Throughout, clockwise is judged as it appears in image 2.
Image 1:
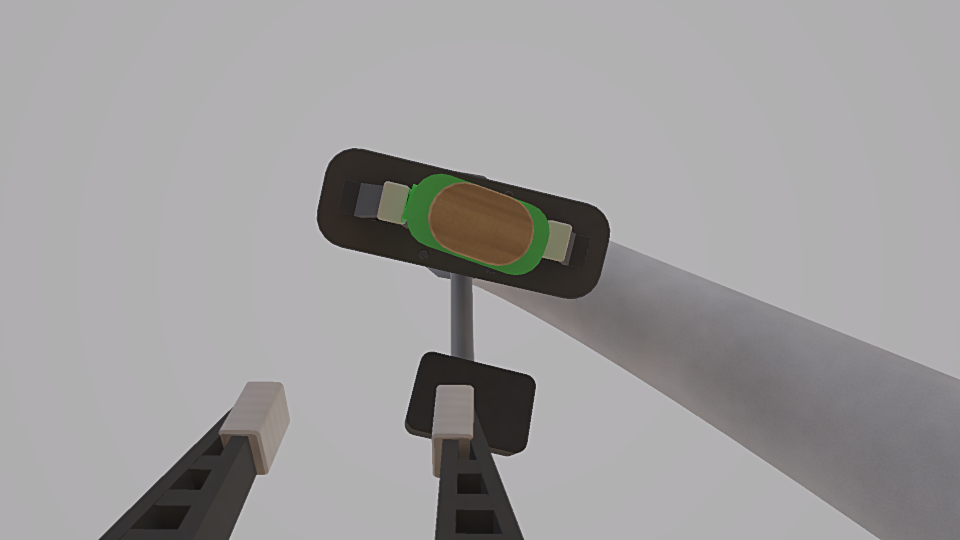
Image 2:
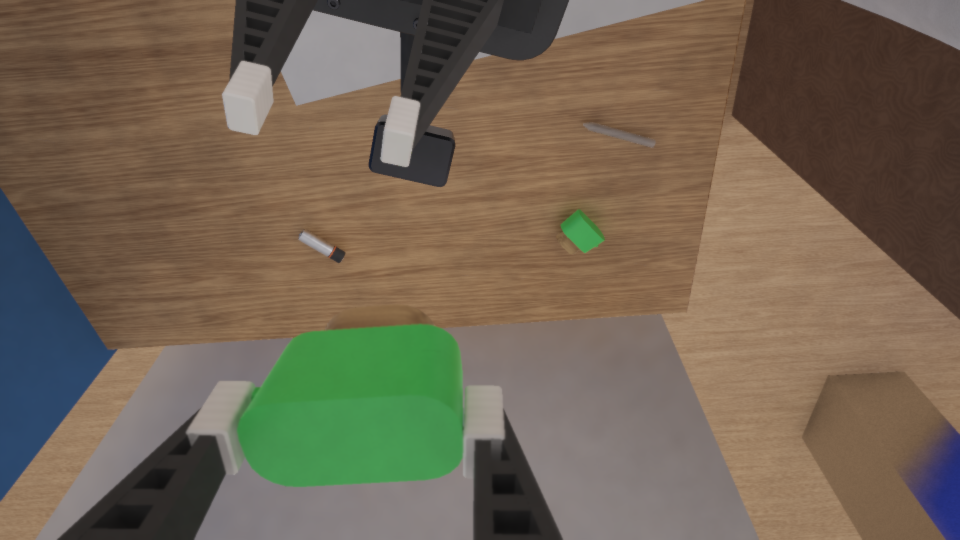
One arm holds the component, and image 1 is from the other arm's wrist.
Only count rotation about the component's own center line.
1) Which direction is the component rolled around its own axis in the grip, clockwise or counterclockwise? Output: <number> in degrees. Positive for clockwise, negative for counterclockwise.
-6.1
